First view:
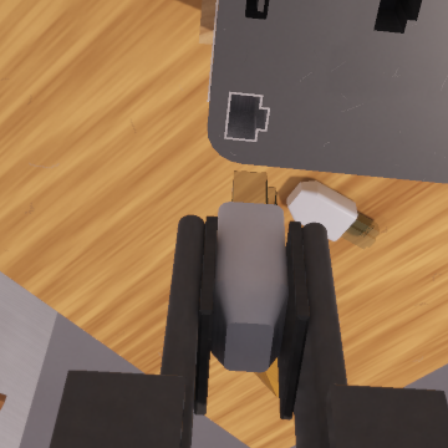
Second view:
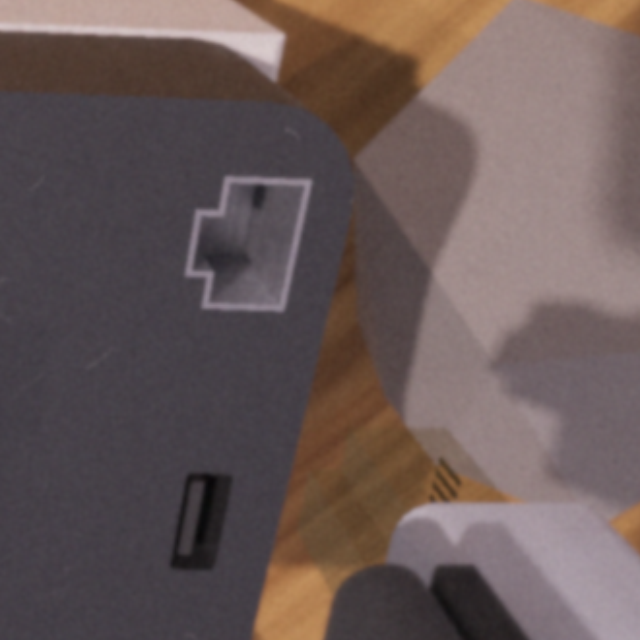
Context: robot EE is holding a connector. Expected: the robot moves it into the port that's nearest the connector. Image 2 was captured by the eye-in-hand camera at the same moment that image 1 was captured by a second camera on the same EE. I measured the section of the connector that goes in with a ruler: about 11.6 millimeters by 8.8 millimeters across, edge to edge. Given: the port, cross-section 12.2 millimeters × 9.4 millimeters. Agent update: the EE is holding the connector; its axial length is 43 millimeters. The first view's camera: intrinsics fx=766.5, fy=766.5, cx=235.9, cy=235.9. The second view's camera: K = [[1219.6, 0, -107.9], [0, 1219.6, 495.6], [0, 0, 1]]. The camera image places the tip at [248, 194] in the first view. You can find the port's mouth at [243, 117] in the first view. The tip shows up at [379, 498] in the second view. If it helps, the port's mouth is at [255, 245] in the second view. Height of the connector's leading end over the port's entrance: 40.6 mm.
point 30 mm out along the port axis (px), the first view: [242, 184]
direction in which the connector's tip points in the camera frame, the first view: [0.01, -0.61, 0.79]
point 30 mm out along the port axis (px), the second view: [355, 375]
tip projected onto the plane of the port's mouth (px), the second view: [239, 290]
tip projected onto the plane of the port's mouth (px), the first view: [248, 100]
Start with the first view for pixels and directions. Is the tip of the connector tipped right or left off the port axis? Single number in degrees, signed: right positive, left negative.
0
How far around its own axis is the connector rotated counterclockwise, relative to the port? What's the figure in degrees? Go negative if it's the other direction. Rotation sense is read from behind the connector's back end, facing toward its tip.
+2
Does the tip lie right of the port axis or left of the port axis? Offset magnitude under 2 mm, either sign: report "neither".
neither
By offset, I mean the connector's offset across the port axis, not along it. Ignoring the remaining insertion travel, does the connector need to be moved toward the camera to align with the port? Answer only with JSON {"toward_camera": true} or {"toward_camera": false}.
{"toward_camera": false}
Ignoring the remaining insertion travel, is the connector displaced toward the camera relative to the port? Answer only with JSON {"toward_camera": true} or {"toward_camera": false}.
{"toward_camera": true}
